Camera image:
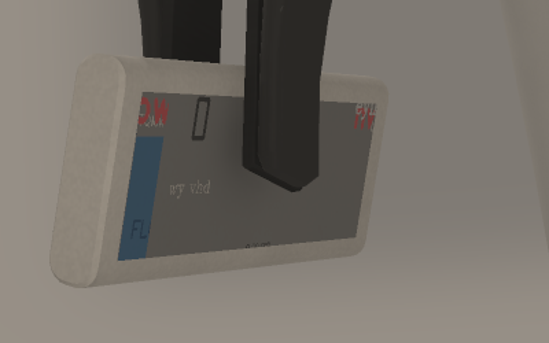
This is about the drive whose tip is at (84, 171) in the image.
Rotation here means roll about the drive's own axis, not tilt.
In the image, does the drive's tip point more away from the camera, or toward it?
toward
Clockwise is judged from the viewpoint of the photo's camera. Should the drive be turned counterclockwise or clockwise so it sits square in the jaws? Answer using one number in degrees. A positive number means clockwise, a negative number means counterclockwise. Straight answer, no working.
-19
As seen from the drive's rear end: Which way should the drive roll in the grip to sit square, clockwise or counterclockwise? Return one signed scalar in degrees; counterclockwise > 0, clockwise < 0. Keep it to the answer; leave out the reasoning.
-19
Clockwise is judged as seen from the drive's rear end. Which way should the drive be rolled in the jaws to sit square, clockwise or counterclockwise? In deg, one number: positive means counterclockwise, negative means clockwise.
-19
